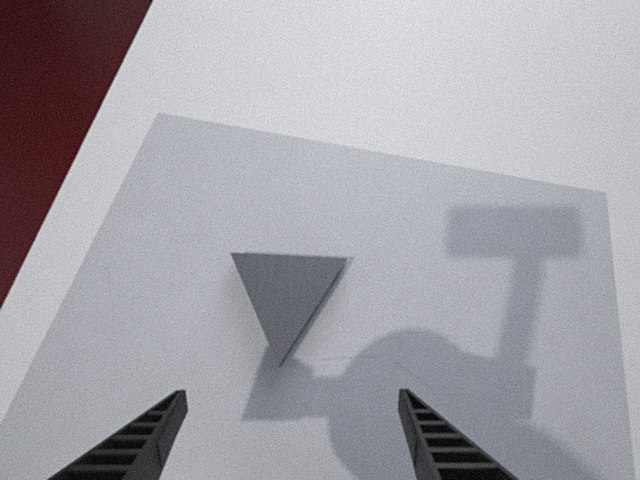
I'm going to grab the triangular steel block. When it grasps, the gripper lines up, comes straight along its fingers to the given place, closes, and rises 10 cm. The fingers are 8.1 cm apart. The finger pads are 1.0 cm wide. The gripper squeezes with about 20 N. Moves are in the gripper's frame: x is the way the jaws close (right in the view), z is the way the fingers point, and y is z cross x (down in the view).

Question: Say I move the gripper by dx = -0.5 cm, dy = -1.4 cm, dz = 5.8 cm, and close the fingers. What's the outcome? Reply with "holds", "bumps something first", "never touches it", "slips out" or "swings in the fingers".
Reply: slips out

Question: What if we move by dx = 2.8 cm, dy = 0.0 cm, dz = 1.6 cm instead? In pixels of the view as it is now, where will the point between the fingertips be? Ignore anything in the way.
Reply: (360, 372)

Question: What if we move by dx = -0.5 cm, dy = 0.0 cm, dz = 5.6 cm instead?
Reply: (289, 325)
